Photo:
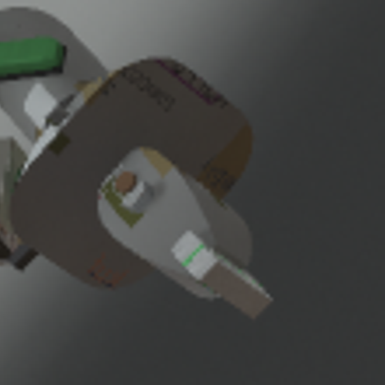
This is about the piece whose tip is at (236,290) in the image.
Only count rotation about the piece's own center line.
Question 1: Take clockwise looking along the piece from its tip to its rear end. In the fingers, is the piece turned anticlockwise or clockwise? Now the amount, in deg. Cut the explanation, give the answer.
Anticlockwise, 12.1°
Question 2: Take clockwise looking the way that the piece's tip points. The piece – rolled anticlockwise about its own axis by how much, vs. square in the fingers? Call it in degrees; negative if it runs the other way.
-12.1
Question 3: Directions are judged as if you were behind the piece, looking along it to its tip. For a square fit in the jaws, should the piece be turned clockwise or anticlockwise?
Anticlockwise
